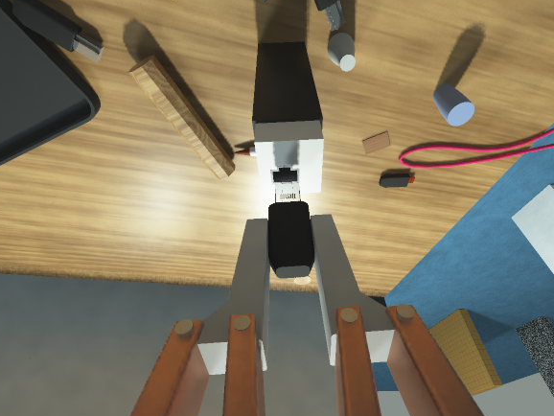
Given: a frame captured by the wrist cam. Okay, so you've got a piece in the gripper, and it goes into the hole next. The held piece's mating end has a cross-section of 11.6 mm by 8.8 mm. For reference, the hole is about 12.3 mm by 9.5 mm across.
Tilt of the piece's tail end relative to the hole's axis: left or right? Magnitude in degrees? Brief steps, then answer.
Leading end at (287, 188)
30 mm back along its center line: (290, 235)
If it were straight, that would be at (290, 235)
The difference has a component of 0.3 px right
At about 2.37 px/mm, that's 0.3 / 2.37 = 0.1 mm
Its tail end leans asin(0.1 / 30) = 0° that way
Answer: 0°

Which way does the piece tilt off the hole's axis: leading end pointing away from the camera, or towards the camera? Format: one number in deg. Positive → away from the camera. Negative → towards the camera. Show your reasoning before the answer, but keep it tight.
If it were straight, the piece would be seen about 42° from end-on
It's seen about 41° from end-on
Its tail end leans 42 - 41 = 1° towards the camera, so its leading end points away from the camera
Answer: +1

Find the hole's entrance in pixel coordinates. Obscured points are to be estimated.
(285, 176)

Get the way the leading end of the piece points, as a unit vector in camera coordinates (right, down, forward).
[-0.07, -0.74, 0.67]

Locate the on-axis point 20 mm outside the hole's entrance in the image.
(286, 204)

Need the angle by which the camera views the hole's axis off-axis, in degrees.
40°

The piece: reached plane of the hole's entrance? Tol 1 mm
No

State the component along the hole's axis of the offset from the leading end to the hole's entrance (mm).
8.2 mm

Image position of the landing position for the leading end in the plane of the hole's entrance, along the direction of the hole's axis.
(286, 177)
